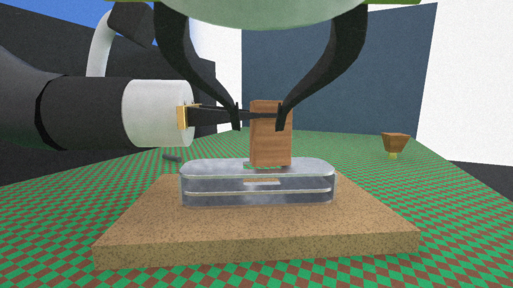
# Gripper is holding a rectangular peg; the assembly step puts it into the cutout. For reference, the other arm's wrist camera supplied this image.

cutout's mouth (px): x=261, y=164
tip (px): x=269, y=163
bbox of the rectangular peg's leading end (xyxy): [249, 160, 291, 167]
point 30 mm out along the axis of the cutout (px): x=262, y=136
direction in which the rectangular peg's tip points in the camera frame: [-0.01, 0.99, 0.12]
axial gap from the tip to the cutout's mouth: 2 mm
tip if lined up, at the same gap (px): x=261, y=163
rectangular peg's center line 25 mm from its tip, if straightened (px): x=270, y=140
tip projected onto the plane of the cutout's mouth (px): x=269, y=164

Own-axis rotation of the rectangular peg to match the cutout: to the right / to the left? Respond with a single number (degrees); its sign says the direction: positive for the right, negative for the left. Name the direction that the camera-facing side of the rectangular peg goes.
-8

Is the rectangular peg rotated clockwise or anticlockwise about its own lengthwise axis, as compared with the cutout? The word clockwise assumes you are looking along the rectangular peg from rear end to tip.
anticlockwise

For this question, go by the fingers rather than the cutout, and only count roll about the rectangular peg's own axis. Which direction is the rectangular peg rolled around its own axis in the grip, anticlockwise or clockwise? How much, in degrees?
8° anticlockwise

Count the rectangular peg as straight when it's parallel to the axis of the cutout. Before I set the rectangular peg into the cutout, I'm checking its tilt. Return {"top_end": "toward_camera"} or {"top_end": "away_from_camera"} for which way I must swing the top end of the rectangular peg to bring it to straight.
{"top_end": "toward_camera"}

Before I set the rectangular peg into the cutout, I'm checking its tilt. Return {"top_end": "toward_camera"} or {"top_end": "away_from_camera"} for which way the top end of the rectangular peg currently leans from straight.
{"top_end": "away_from_camera"}

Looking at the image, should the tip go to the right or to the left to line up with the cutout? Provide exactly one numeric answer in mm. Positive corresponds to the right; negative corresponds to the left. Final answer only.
-8

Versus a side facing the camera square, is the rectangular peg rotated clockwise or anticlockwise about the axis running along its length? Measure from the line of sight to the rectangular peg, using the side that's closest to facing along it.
anticlockwise
